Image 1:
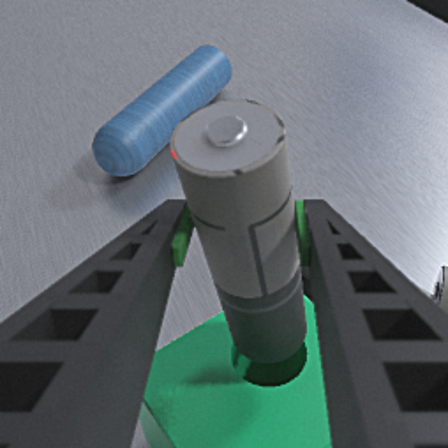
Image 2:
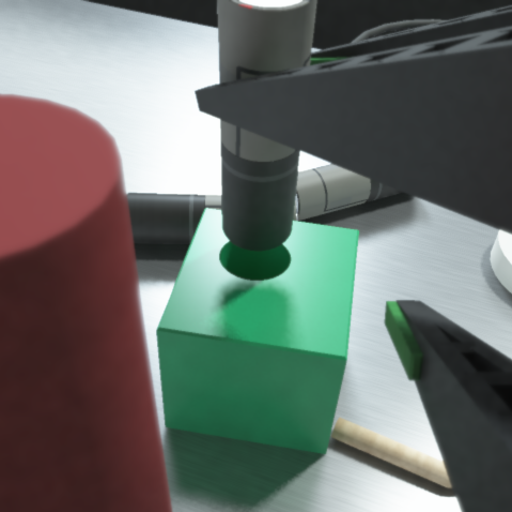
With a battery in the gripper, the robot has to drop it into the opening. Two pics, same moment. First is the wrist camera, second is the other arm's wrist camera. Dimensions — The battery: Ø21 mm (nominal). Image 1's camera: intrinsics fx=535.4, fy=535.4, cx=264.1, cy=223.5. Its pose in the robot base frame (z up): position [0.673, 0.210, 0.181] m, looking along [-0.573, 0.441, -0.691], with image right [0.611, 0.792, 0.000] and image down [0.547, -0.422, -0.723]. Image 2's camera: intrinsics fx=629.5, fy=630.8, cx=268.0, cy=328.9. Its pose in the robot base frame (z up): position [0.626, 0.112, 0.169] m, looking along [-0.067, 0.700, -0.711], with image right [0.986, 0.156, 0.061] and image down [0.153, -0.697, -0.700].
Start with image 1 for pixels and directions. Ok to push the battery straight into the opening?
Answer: Not yet. Swing the battery's top 6 degrees right and 6 degrees away from the camera, pivoting on its lower end. Then guide it straight in.
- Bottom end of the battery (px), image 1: [269, 328]
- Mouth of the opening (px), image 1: [268, 352]
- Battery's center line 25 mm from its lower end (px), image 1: [257, 277]
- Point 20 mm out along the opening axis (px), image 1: [269, 310]
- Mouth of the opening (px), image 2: [255, 256]
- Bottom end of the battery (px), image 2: [257, 225]
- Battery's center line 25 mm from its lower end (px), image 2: [260, 158]
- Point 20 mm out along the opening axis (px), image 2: [258, 202]
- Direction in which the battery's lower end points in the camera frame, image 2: [-0.05, 0.58, 0.81]
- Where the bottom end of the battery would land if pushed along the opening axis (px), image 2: [255, 257]
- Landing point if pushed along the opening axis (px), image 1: [268, 352]
